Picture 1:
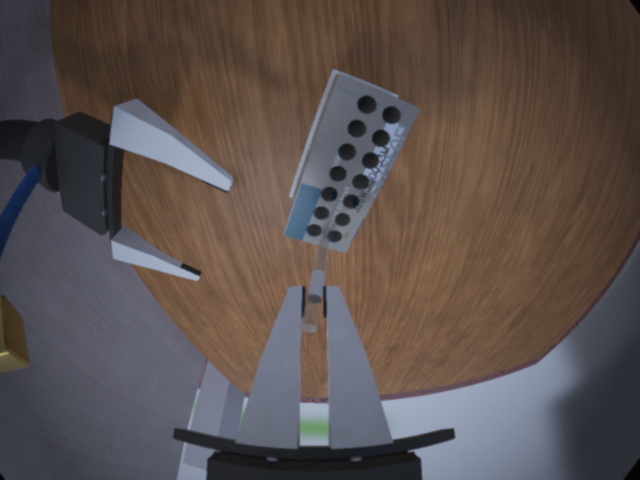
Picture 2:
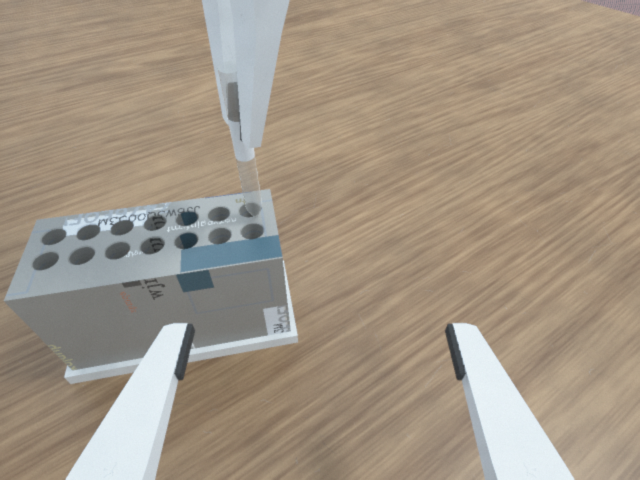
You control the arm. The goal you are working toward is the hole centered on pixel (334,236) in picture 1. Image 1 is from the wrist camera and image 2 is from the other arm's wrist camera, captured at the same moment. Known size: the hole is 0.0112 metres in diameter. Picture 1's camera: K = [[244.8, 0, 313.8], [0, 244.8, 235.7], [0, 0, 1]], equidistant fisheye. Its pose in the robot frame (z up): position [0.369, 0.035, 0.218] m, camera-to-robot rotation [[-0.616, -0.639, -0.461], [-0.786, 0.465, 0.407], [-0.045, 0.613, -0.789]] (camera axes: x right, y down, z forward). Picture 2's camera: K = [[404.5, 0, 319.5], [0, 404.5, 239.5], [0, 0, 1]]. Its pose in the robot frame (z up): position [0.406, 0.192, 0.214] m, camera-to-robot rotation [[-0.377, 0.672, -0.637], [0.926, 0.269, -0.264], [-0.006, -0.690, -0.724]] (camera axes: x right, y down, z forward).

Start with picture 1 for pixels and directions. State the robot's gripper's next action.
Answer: Tilt the held vial's tail end 5.3° to the right and 2.5° further from the camera, pivoting on its tip. Move the held vial 6.8 mm to the right. Then guide it straight in.
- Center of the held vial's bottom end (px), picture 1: (325, 237)
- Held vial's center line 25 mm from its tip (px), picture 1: (321, 258)
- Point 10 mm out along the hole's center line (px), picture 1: (334, 245)
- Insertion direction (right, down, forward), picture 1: [0.05, -0.61, 0.79]
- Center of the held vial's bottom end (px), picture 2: (255, 216)
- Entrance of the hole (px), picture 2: (249, 209)
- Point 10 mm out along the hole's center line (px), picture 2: (247, 194)
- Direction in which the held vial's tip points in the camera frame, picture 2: [-0.01, 0.61, 0.79]
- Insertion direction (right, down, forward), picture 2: [0.01, 0.69, 0.72]
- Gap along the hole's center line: 0.3 mm
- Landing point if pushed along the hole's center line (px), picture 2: (256, 216)
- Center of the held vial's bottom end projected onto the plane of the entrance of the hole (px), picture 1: (325, 237)
